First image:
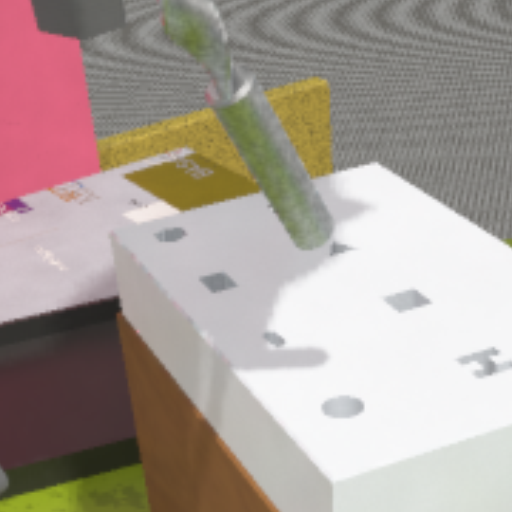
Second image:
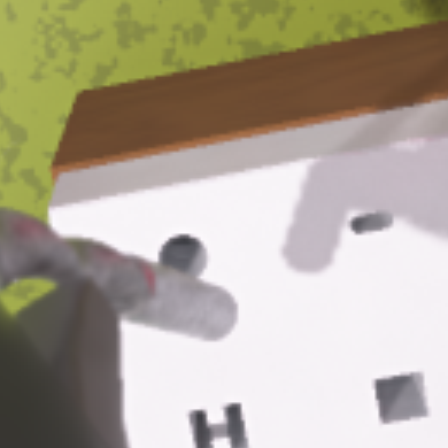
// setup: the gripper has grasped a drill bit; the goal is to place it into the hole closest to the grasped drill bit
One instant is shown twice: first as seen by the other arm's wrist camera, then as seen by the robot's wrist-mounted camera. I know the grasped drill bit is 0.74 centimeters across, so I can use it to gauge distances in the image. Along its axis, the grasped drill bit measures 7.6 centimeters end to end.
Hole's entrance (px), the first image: x=342, y=407
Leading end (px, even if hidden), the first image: x=315, y=234
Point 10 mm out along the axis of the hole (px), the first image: x=341, y=357
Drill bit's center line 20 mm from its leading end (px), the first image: x=266, y=150
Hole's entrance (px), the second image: x=183, y=258
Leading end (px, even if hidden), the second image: x=212, y=313
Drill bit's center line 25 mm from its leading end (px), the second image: x=149, y=294
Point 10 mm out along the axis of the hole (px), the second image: x=183, y=279
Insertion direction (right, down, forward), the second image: [0.00, -0.22, 0.97]
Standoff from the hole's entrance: 31.3 mm
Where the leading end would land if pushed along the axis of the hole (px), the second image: x=206, y=242
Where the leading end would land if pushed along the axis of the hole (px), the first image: x=323, y=399
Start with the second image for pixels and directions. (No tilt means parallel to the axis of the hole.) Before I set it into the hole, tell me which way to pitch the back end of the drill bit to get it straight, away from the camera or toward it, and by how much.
Away from the camera by 27°
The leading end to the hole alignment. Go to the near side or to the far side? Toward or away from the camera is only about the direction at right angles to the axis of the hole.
Far side
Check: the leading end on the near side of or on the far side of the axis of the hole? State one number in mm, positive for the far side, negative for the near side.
-2.4
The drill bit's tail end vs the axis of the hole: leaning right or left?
Left
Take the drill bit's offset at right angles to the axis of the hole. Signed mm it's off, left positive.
-3.8 mm
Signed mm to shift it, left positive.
3.8 mm
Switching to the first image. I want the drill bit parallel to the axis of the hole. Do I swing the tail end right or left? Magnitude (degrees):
19° right
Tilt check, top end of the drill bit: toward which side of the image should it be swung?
Right
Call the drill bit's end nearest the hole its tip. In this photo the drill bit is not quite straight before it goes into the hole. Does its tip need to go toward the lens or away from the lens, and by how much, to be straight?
Toward the lens, 26°
